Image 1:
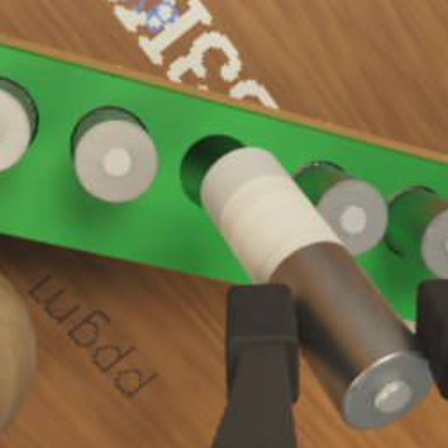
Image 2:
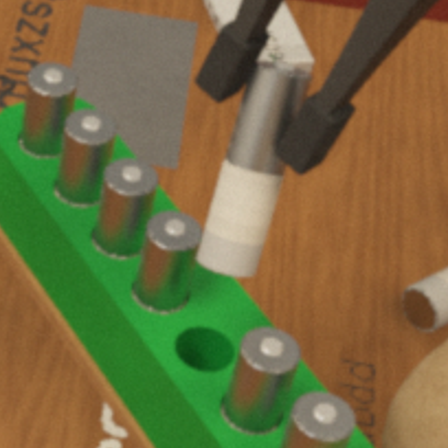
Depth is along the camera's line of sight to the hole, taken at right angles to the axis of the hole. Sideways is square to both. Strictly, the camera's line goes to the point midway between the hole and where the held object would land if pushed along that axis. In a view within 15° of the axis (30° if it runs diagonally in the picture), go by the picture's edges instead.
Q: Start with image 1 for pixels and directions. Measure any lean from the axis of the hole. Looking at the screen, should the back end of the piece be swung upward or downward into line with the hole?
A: upward
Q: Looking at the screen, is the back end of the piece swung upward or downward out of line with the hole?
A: downward
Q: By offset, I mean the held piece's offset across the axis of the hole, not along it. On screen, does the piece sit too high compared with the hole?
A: Yes
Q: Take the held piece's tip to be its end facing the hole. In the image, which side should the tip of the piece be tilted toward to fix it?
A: Right
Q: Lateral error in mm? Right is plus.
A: -1.4 mm
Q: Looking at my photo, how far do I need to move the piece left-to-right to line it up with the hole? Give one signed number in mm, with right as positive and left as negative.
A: +1.4 mm
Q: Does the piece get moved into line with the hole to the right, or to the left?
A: right
